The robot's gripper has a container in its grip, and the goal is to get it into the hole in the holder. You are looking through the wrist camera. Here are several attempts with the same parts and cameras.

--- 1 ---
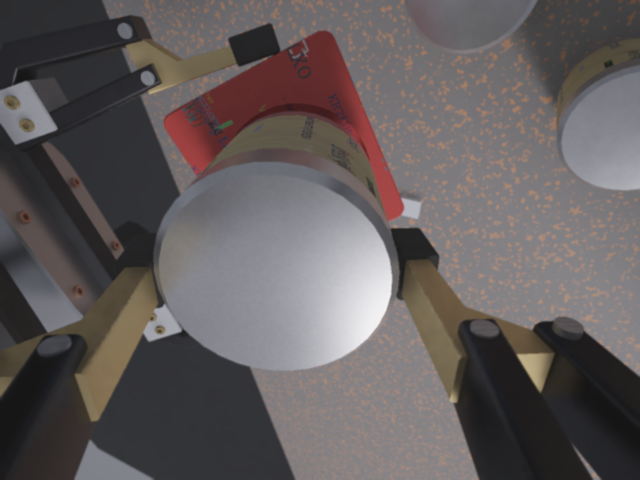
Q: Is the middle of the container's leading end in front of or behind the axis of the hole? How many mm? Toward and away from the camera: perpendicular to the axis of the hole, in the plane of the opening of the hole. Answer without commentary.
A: in front, 0.3 mm

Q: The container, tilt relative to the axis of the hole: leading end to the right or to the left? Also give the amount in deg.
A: right, 5 degrees

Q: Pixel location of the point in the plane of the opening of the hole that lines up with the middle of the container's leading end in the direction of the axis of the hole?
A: [296, 179]

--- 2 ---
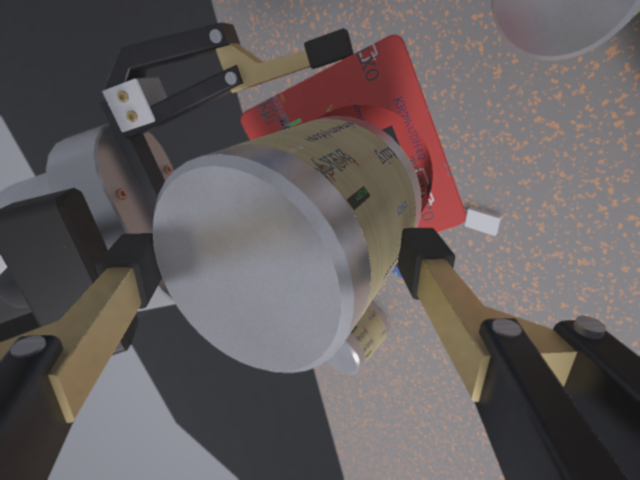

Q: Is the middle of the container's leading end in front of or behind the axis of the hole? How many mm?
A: behind, 1.0 mm

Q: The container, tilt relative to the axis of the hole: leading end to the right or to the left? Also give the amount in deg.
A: right, 15 degrees

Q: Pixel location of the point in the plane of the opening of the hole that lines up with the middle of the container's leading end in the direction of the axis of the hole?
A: [350, 179]

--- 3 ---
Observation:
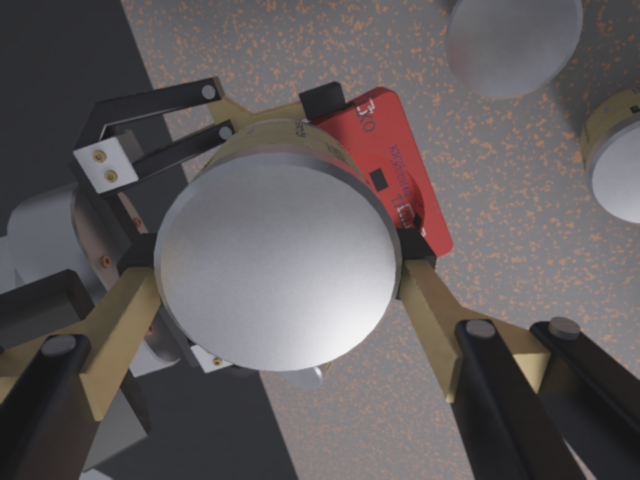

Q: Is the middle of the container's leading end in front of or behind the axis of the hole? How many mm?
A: in front, 21.8 mm

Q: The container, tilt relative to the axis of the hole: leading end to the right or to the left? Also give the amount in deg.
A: 0 degrees

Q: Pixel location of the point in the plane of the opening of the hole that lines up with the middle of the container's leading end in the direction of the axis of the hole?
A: [284, 186]

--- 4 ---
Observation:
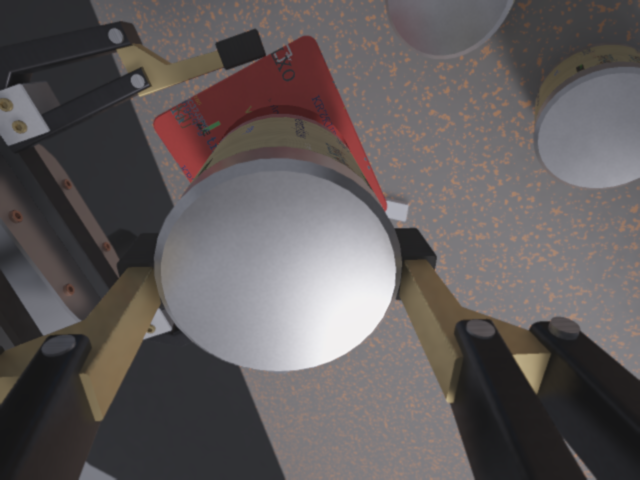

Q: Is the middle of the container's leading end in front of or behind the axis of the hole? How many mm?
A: in front, 0.4 mm

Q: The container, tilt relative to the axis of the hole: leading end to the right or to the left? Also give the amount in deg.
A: 0 degrees

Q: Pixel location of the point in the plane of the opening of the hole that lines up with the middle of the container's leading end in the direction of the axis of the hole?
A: [284, 178]

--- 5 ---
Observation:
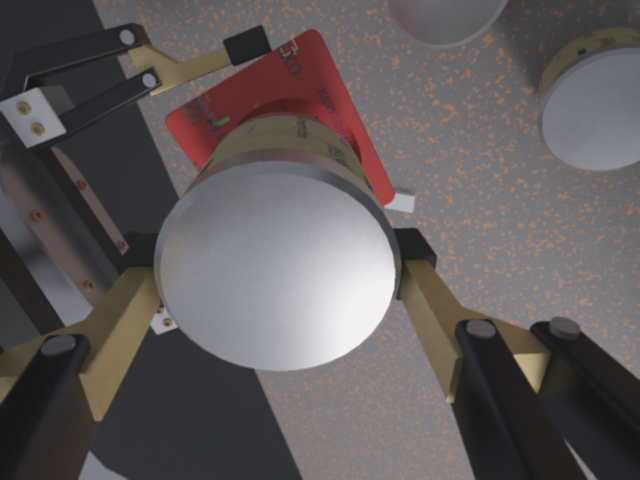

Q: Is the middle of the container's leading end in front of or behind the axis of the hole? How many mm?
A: behind, 0.7 mm

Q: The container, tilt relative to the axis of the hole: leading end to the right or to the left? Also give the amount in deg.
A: right, 1 degree

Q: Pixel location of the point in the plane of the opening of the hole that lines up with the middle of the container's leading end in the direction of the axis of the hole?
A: [286, 173]

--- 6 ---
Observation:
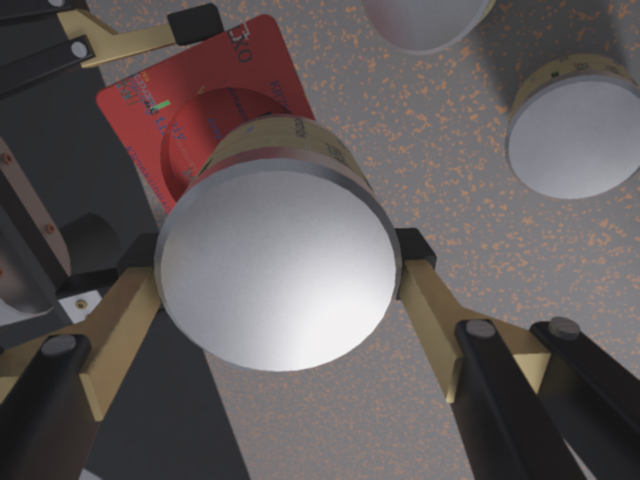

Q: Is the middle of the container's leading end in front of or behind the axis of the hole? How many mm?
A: behind, 2.2 mm

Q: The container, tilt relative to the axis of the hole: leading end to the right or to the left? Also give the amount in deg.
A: 0 degrees

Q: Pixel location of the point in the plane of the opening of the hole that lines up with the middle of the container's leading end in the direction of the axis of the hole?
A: [284, 182]

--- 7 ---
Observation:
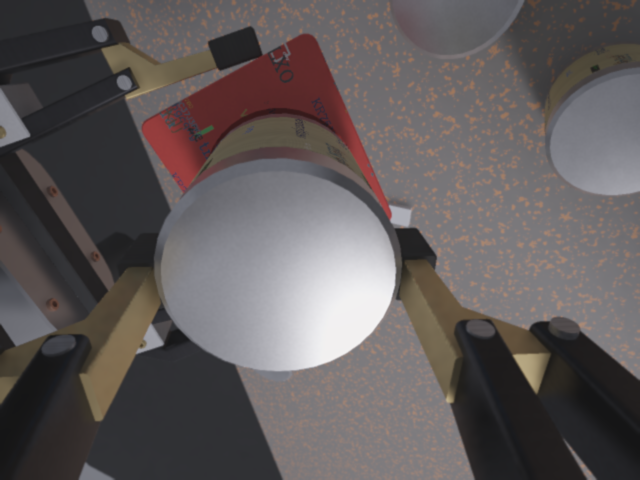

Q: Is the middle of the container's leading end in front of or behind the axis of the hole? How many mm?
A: in front, 0.1 mm

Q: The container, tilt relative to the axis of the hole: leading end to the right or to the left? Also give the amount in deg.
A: 0 degrees

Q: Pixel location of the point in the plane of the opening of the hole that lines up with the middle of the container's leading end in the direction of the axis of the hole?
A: [284, 186]
